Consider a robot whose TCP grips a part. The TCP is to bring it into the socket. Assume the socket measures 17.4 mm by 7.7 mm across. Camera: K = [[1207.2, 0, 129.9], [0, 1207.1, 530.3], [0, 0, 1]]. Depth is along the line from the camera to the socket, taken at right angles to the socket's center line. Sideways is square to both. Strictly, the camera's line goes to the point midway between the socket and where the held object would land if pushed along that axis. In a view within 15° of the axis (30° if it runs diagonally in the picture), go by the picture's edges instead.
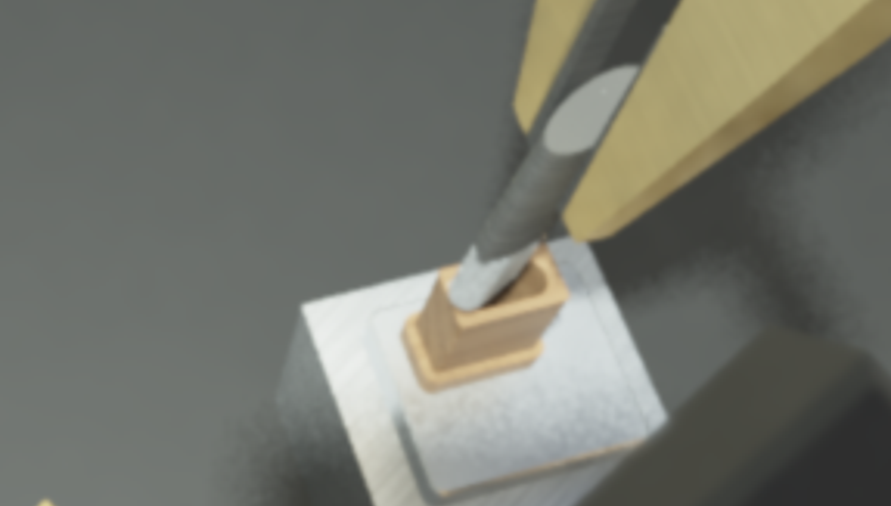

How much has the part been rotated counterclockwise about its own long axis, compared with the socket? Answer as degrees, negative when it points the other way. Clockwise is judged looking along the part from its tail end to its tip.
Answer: 25

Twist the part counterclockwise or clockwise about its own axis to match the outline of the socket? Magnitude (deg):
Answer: Clockwise, 25°

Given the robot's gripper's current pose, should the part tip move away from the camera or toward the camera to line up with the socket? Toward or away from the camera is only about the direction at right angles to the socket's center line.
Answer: Away

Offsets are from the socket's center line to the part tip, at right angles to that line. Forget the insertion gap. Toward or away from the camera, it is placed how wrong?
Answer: Too much toward the camera

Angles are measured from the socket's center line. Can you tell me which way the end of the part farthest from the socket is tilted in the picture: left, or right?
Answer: Right

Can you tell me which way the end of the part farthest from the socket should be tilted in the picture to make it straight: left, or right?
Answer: Left

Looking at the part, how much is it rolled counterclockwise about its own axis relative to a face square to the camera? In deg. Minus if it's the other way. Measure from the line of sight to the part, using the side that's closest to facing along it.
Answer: -14

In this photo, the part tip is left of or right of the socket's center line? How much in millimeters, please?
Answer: Left, 3.9 mm

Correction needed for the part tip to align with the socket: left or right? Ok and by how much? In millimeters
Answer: Right, 3.9 mm

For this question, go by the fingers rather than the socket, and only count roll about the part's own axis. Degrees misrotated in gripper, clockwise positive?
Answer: -25°

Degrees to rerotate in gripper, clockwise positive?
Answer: +25°

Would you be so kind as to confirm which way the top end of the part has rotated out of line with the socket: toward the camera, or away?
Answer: Away

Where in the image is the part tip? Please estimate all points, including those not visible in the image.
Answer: (482, 280)

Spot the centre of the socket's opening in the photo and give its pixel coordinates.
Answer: (504, 284)

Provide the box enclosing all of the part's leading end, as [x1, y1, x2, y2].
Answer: [448, 251, 516, 309]

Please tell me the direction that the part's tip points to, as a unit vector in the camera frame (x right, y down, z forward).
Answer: [-0.08, 0.33, 0.94]

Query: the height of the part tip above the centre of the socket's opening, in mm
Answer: 5.5 mm

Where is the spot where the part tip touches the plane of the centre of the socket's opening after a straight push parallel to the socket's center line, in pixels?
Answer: (474, 294)

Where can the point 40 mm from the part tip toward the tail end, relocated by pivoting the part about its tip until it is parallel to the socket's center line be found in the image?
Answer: (556, 149)
